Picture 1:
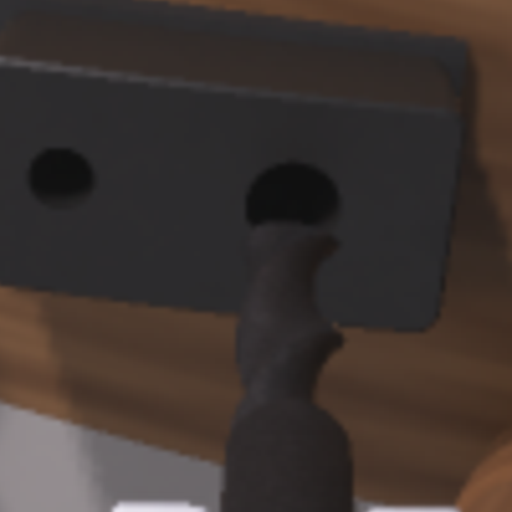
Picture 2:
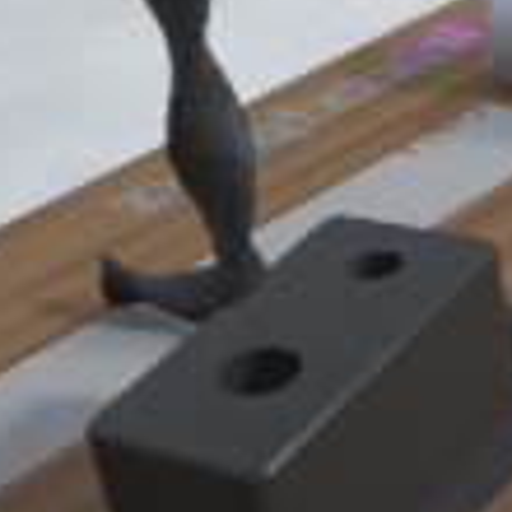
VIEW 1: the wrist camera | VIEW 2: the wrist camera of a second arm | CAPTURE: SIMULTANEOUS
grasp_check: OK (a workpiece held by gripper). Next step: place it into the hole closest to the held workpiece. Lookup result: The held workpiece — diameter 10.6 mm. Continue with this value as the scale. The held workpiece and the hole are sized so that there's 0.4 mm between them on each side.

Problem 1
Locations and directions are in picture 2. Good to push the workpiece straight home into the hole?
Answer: Yes. It's lined up and straight, so push it straight in.
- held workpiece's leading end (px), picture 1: (291, 242)
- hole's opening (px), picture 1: (293, 206)
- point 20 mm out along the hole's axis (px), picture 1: (292, 268)
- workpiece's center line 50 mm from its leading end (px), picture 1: (288, 443)
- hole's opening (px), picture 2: (258, 371)
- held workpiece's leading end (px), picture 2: (241, 286)
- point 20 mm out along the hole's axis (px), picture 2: (227, 234)
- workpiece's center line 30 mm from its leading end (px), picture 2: (191, 68)
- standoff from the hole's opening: 12 mm
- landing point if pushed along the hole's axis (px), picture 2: (260, 370)
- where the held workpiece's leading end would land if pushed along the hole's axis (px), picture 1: (292, 205)
